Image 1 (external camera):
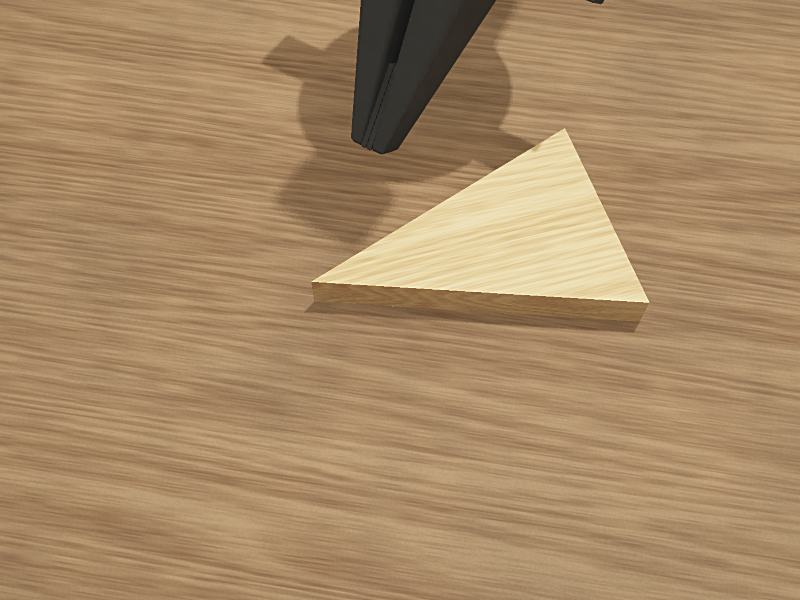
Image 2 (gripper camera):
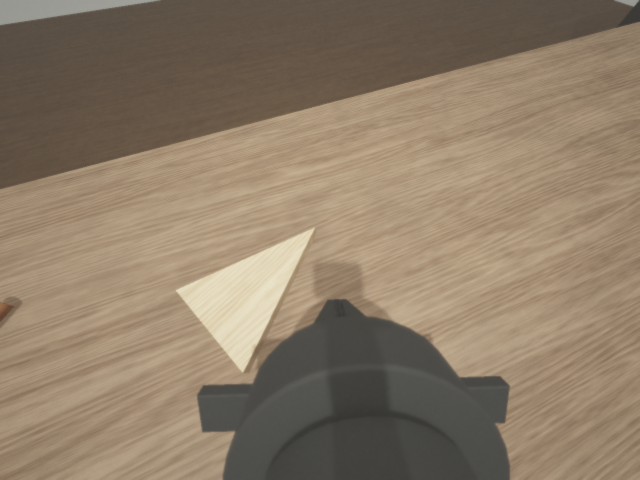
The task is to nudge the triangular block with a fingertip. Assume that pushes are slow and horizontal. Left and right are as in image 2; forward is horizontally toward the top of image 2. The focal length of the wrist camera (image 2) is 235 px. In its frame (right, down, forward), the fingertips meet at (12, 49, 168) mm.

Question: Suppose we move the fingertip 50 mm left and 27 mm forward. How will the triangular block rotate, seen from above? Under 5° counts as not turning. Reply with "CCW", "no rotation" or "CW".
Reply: CCW
